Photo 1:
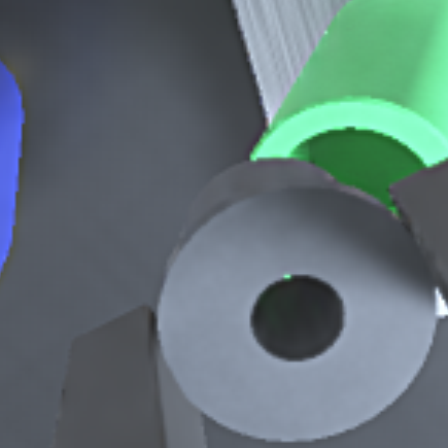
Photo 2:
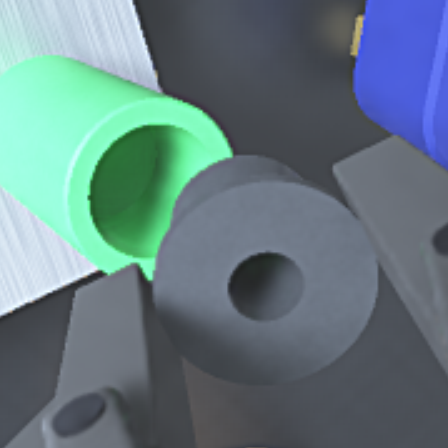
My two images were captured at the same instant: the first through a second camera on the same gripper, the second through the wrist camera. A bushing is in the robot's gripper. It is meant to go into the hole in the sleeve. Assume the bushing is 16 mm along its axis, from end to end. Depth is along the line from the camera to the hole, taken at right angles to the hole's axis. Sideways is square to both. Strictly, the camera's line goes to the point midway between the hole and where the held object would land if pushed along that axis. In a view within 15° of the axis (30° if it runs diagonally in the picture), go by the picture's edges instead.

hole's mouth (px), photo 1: (354, 207)
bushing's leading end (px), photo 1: (270, 243)
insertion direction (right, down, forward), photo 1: [0.32, -0.43, 0.84]
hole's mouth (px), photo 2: (153, 192)
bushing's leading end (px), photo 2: (243, 224)
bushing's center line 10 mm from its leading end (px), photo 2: (256, 261)
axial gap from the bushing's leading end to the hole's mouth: 12 mm
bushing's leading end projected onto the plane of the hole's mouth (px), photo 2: (195, 197)
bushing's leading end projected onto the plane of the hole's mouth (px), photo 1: (298, 188)
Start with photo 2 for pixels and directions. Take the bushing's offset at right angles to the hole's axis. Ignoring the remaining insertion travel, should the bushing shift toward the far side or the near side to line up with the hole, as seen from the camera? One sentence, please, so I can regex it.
It should shift toward the near side.
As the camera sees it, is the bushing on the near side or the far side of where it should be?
the far side
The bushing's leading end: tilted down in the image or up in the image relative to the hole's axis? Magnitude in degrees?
up, 15.3°
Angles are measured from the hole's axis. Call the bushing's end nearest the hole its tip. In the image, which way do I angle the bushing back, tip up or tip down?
Tip down
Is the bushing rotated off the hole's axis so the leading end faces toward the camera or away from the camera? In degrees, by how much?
away, 13.6°
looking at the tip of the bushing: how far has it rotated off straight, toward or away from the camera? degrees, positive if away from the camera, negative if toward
+13.6°
